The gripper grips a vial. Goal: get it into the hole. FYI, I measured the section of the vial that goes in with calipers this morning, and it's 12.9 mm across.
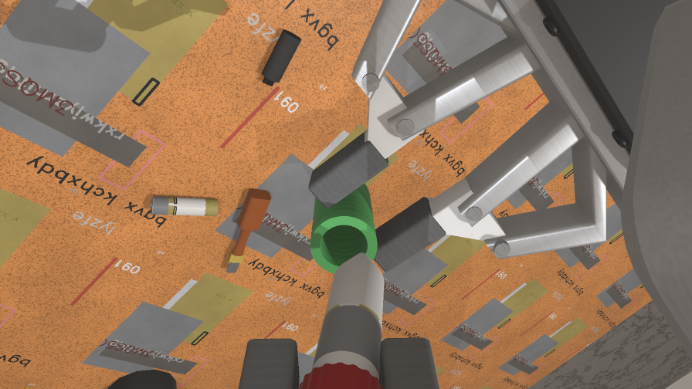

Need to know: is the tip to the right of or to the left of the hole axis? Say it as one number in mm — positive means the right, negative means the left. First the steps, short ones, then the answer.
Tip at [362, 257], hole at [343, 246]
Gap along the axis ≈ 6.1 mm
Pushed straight in, it lands at [361, 246]
Its miss has a component of 17.3 px to the right
Scale that way ≈ 3.47 px/mm
Offset = 17.3 / 3.47 = 5.0 mm
=> +5.0
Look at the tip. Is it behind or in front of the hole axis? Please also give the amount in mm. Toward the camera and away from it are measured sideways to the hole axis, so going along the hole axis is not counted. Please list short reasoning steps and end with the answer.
Tip at [362, 257], hole at [343, 246]
Gap along the axis ≈ 6.1 mm
Pushed straight in, it lands at [361, 246]
Its miss has a component of 1.3 px away from the viewer
Scale that way ≈ 3.03 px/mm
Offset = 1.3 / 3.03 = 0.4 mm
=> Behind, 0.4 mm
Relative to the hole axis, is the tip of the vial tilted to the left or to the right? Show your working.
Tip at [362, 257]
30 mm back along its center line: [351, 329]
If it were straight, that would be at [368, 330]
The difference has a component of 16.4 px to the left
At about 4.61 px/mm, that's 16.4 / 4.61 = 3.6 mm
Its tail end leans asin(3.6 / 30) = 7° that way, so its tip points to the right
=> Right
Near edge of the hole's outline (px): [342, 225]
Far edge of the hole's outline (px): [345, 266]
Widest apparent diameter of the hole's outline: 48 px
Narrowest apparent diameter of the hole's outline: 41 px
